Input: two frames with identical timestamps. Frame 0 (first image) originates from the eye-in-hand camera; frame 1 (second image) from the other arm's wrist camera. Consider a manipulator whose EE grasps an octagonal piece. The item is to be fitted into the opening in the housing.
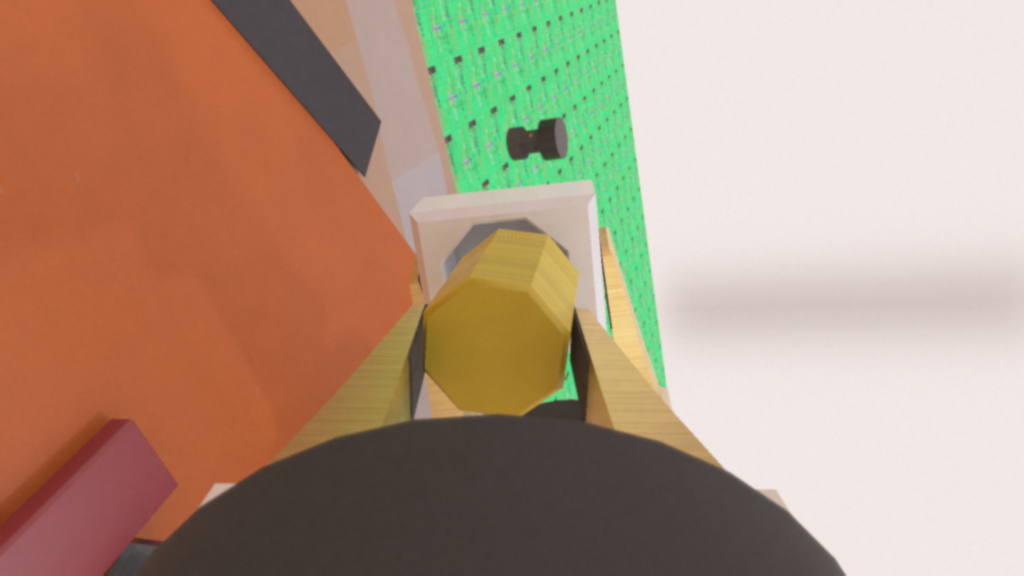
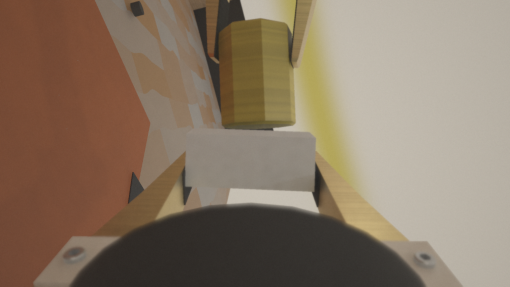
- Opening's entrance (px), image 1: [506, 282]
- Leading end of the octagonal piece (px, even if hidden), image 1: [518, 286]
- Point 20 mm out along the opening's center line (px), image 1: [501, 308]
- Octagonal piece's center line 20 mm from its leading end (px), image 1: [508, 313]
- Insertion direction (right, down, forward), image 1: [0.06, -0.32, 0.95]
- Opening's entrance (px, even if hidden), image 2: [251, 132]
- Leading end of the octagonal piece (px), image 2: [259, 126]
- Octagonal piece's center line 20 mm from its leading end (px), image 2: [257, 82]
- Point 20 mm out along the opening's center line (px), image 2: [253, 88]
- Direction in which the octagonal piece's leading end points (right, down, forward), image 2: [0.04, 1.00, -0.02]
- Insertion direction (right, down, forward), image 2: [-0.04, 1.00, -0.01]
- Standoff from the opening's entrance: 3 mm
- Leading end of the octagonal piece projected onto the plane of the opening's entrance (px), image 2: [259, 132]
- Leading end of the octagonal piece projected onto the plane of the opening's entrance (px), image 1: [518, 283]
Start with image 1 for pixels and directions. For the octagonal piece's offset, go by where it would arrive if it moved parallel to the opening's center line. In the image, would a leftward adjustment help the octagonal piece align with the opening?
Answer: Yes
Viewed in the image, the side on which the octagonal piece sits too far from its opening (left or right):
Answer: Right
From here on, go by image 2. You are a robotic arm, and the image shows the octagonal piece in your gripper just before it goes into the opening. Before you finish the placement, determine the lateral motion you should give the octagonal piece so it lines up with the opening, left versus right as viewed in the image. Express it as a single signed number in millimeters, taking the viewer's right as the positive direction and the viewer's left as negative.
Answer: -3 mm
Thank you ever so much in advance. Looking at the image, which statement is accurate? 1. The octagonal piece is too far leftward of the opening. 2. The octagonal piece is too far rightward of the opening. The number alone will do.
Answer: 2
